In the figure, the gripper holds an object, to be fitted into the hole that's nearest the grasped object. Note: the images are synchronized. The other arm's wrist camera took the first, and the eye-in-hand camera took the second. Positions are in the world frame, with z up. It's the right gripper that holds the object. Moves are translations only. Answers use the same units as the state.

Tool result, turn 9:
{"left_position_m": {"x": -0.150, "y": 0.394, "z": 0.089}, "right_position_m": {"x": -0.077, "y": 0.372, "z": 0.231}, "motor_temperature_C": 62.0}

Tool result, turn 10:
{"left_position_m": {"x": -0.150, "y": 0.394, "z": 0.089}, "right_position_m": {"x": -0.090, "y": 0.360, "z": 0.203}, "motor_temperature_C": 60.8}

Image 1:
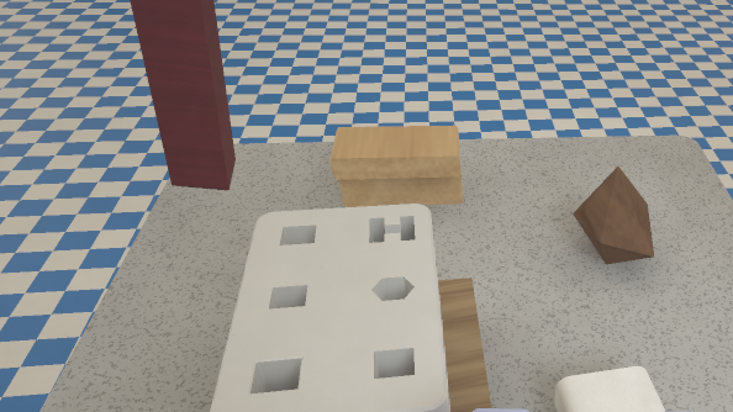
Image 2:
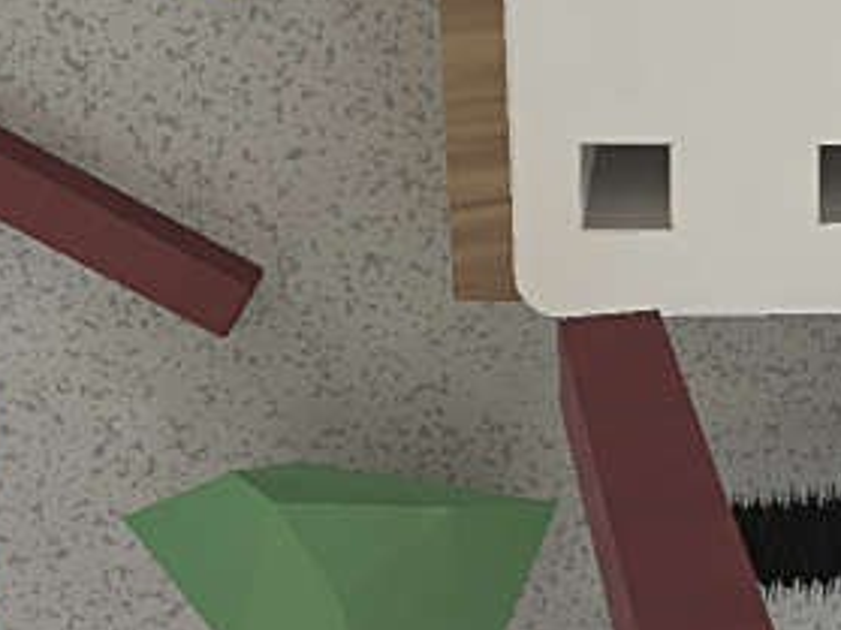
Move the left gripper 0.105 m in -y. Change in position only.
{"x": 0.000, "y": -0.105, "z": 0.000}

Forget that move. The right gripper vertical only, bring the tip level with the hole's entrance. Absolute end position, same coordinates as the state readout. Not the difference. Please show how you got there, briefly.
Now at {"x": -0.090, "y": 0.360, "z": 0.203}
Move by {"x": 0.000, "y": 0.000, "z": -0.059}
x: -0.090 + 0.000 = -0.090
y: 0.360 + 0.000 = 0.360
z: 0.203 - 0.059 = 0.144
Answer: {"x": -0.090, "y": 0.360, "z": 0.144}
